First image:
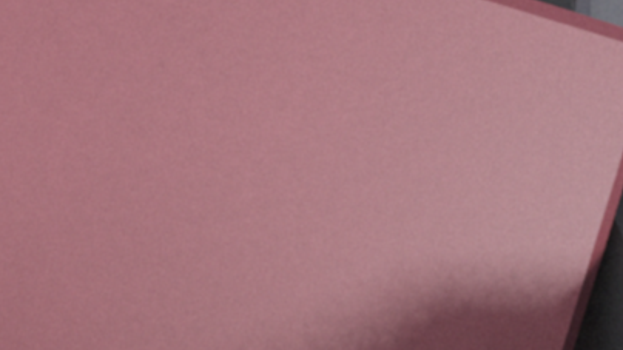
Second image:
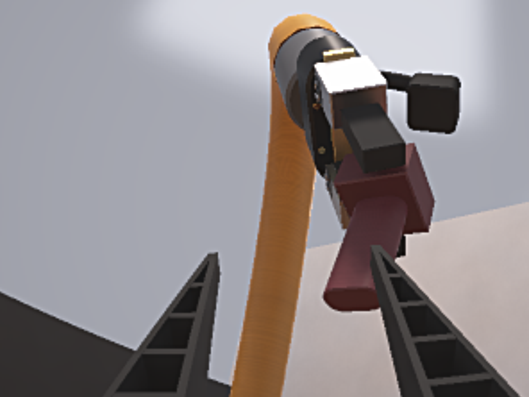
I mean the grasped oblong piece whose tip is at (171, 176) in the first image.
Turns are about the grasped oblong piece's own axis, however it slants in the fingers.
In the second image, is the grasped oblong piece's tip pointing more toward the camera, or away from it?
toward

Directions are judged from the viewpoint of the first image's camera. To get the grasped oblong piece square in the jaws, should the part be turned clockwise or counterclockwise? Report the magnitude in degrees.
17° counterclockwise

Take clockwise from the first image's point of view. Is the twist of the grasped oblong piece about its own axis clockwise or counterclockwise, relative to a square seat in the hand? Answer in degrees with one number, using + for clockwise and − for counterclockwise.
17

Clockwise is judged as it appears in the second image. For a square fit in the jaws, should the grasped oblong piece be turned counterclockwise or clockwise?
clockwise

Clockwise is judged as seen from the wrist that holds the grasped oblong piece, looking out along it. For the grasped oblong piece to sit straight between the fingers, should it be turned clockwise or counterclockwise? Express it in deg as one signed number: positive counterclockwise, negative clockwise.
17
